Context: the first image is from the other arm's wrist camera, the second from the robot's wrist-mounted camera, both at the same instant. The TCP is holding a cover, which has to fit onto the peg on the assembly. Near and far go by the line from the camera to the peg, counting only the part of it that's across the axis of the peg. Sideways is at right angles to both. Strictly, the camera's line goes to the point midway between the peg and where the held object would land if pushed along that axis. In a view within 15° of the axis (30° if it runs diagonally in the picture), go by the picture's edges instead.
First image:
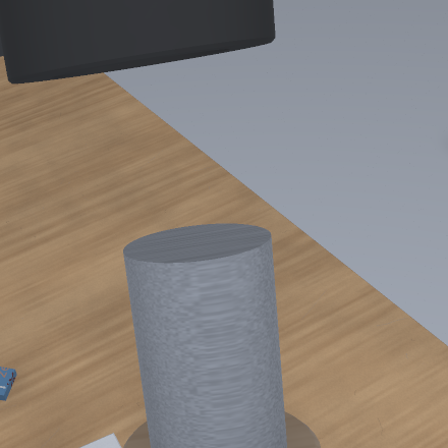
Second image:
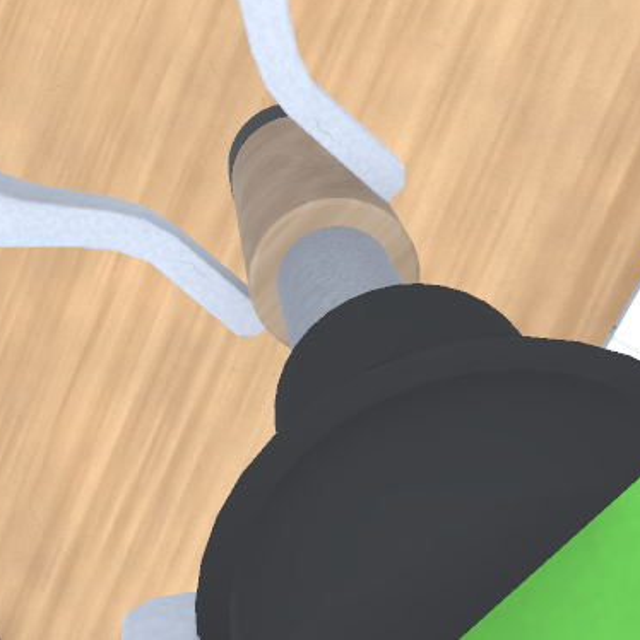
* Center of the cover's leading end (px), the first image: [139, 64]
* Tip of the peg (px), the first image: [195, 241]
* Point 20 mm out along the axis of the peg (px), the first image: [172, 32]
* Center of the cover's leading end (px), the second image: [406, 405]
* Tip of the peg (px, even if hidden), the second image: [366, 365]
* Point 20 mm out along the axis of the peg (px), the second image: [404, 468]
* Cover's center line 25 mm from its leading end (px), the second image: [483, 590]
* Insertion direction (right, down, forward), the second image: [-0.04, -0.29, 0.96]
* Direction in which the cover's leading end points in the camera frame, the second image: [-0.04, -0.29, 0.96]
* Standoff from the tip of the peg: 17.7 mm
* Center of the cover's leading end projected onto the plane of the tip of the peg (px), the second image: [372, 322]
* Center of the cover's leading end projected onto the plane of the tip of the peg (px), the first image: [162, 254]

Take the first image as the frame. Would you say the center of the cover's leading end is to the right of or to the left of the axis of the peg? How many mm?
Left, 3.3 mm

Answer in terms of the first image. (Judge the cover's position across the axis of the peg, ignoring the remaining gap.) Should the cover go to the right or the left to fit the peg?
It should go to the right.

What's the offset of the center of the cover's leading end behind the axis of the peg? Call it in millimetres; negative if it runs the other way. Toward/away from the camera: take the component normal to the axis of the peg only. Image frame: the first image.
-3.5

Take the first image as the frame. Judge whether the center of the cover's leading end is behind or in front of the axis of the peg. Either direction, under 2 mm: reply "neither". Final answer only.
In front

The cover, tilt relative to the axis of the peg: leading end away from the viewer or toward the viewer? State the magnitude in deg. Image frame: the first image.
0°
